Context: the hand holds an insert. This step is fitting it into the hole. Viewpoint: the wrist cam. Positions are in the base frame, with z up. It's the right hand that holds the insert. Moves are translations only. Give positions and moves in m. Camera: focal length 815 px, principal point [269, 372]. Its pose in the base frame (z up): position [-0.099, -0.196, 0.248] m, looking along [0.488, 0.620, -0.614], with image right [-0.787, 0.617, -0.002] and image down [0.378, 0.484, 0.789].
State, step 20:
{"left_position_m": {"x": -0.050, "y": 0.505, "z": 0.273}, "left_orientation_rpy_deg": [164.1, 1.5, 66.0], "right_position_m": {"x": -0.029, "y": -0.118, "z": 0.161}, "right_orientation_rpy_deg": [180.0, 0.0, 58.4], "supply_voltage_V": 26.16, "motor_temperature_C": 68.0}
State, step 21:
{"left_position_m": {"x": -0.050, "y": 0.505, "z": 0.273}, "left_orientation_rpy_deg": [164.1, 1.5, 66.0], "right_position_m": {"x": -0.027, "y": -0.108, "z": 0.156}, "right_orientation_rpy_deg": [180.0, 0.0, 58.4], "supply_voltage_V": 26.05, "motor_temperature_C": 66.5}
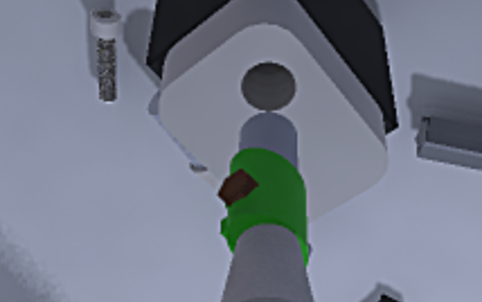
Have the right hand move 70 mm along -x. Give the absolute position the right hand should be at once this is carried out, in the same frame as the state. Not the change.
{"x": -0.097, "y": -0.108, "z": 0.156}
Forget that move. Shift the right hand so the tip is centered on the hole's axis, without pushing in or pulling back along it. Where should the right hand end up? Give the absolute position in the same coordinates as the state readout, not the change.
{"x": -0.027, "y": -0.108, "z": 0.156}
